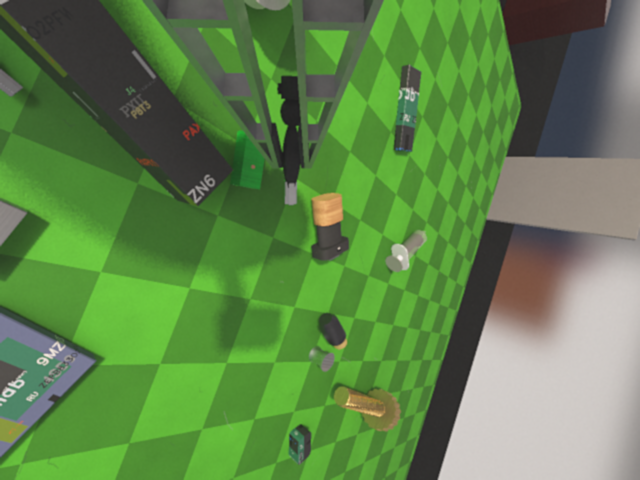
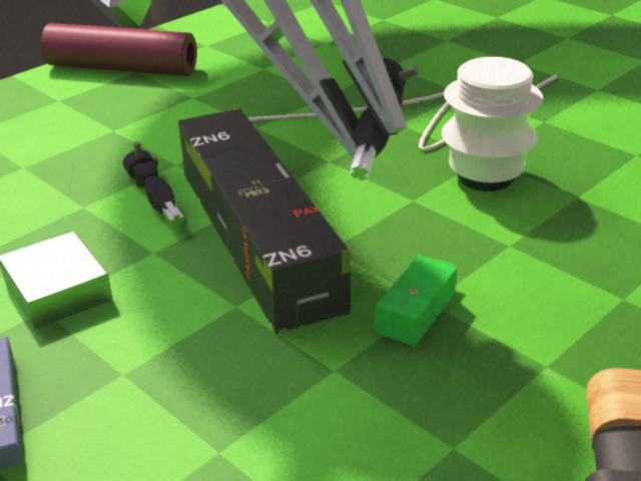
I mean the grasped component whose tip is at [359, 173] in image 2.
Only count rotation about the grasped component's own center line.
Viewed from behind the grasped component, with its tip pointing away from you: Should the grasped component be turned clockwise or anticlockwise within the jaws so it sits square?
Clockwise
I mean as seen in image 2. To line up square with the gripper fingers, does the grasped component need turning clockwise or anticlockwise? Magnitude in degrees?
Anticlockwise, 16°
